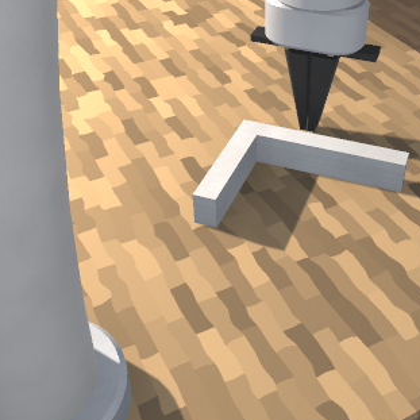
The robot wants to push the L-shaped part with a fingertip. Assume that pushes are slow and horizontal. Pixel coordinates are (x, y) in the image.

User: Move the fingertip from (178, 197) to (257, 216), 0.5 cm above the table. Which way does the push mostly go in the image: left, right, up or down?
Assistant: right

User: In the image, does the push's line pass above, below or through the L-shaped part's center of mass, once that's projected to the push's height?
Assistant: Below it

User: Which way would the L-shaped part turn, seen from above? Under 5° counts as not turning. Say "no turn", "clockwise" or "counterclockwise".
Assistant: counterclockwise
